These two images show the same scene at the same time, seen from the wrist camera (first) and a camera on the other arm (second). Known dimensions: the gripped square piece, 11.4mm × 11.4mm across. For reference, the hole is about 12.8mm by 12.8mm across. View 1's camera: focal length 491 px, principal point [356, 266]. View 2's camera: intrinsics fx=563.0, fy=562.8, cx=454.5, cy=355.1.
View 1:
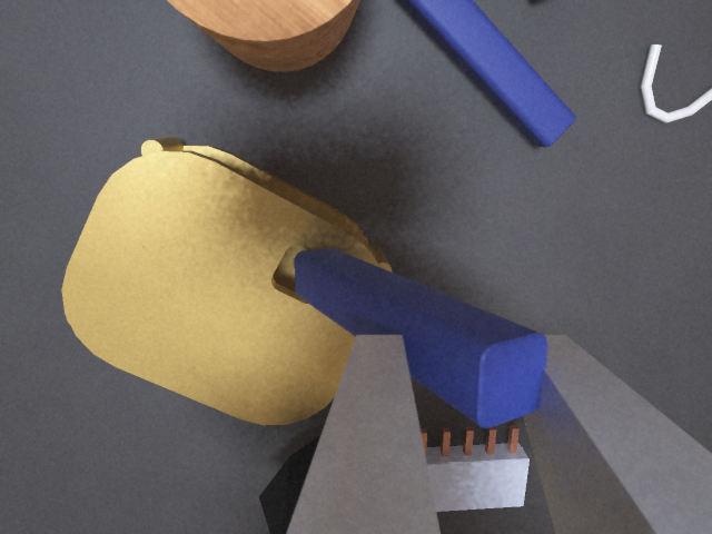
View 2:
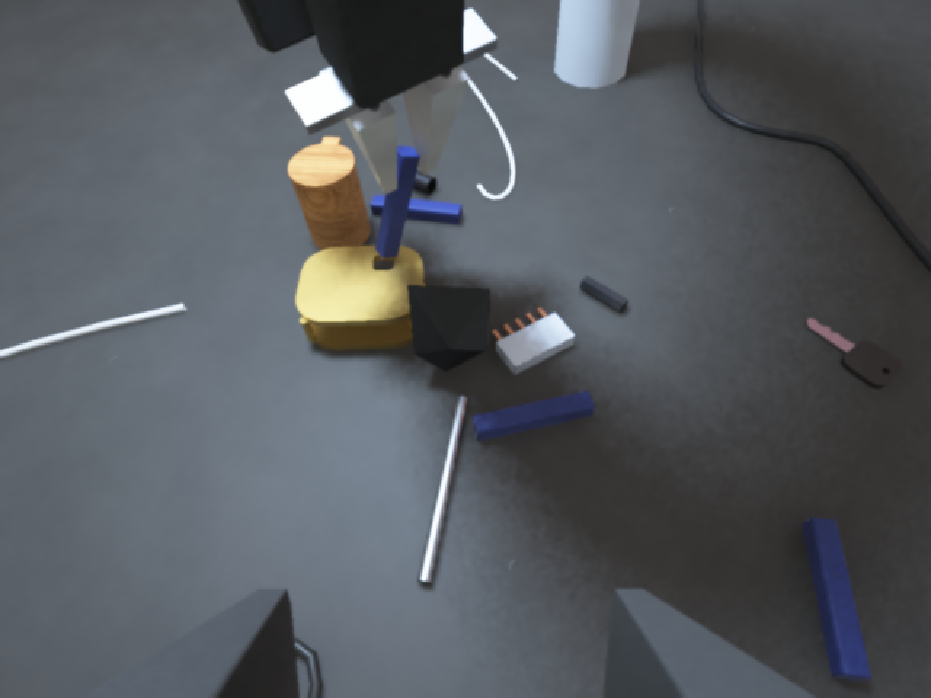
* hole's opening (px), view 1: [302, 275]
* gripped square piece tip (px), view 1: [316, 272]
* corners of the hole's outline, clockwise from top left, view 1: [291, 241], [337, 265], [312, 307], [267, 285]
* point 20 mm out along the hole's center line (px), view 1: [300, 304]
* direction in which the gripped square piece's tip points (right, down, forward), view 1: [-0.46, -0.21, 0.86]
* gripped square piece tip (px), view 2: [386, 252]
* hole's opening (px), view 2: [383, 262]
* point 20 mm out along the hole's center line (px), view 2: [378, 238]
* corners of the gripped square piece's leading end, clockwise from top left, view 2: [373, 248], [390, 246], [398, 257], [381, 258]
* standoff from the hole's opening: 0.46 cm
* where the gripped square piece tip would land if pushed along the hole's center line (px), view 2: [387, 258]
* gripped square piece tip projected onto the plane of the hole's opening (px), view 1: [316, 266]

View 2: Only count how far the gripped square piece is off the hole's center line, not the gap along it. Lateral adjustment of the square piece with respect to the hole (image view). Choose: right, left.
Left

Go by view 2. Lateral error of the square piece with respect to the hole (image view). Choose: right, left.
Right

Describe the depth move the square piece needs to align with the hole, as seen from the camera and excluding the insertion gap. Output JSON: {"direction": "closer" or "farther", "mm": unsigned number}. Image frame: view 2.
{"direction": "closer", "mm": 3.0}

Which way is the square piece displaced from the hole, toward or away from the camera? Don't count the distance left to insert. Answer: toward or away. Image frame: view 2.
away

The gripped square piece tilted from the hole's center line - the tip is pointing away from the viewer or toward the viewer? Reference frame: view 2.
toward

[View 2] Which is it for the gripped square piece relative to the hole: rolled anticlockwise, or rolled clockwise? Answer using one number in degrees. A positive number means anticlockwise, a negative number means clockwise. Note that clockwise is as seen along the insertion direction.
30

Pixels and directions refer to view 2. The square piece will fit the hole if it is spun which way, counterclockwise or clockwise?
clockwise

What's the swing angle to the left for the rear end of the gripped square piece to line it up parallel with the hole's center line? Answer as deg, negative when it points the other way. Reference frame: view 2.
20
